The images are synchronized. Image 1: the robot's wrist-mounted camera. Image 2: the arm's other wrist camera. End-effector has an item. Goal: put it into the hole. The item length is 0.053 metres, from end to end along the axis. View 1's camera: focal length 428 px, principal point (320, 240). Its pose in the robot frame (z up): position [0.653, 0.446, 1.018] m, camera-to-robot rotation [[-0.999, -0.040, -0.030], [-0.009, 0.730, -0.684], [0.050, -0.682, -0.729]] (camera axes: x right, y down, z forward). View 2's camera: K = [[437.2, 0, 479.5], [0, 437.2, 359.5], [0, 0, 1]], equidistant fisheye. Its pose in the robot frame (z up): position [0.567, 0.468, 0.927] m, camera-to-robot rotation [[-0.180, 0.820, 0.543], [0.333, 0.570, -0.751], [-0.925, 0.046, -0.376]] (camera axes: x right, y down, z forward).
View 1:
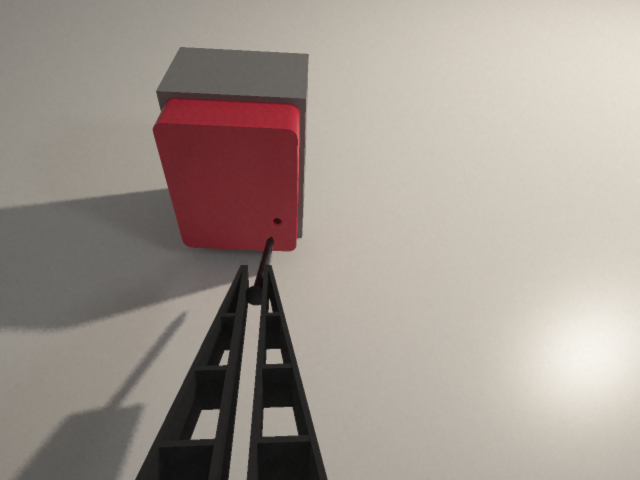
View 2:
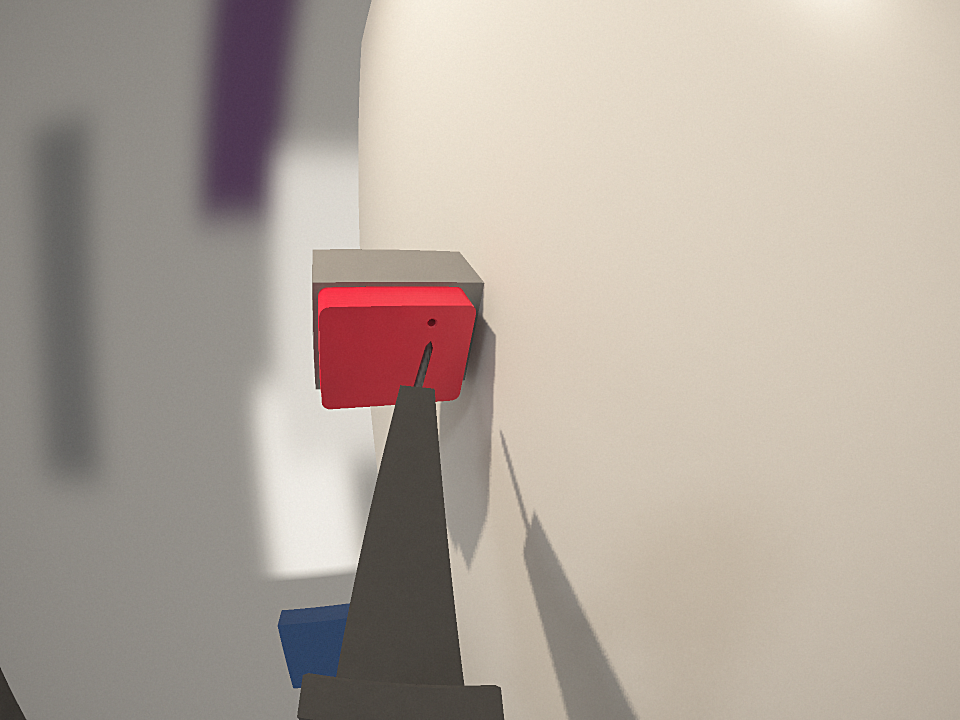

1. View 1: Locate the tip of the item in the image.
(271, 236)

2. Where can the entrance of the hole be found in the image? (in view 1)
(276, 222)

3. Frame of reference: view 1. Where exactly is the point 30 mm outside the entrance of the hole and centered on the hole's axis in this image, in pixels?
(271, 269)

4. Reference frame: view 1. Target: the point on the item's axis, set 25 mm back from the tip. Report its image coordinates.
(265, 261)

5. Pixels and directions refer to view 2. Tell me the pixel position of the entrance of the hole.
(431, 323)

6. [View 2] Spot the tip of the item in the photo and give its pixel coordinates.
(430, 341)

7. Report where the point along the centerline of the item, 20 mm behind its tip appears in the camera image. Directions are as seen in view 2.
(423, 367)

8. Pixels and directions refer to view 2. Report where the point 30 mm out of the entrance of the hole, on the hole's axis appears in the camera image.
(449, 359)

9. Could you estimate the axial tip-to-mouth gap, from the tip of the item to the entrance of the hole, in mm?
14

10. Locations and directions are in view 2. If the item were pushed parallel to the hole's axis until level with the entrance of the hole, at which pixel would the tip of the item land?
(423, 326)

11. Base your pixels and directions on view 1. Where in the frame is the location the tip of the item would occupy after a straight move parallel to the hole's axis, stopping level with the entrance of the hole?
(274, 216)

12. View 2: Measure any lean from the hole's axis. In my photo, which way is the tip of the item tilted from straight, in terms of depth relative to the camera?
Away from the camera

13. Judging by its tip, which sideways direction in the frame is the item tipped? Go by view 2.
Right

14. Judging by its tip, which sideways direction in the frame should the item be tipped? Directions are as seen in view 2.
Left
